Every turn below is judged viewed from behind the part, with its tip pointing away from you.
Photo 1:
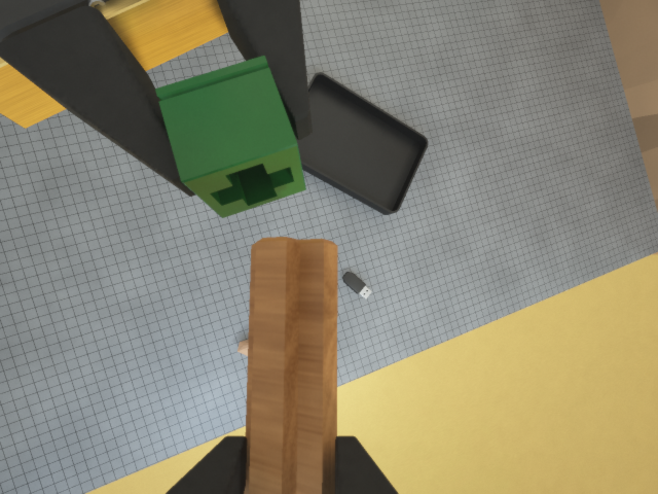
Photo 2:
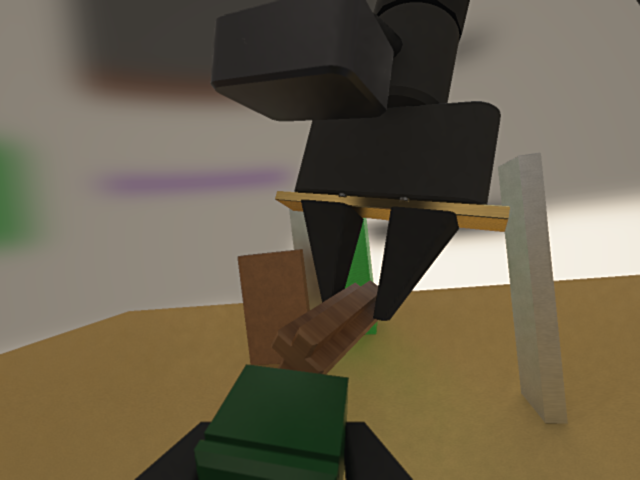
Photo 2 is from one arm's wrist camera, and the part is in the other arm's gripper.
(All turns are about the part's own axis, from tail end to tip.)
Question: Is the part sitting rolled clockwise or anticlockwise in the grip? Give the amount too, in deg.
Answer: Anticlockwise, 25.0 deg
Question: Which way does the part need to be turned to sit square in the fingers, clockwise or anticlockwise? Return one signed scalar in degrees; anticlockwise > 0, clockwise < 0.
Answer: -25.0
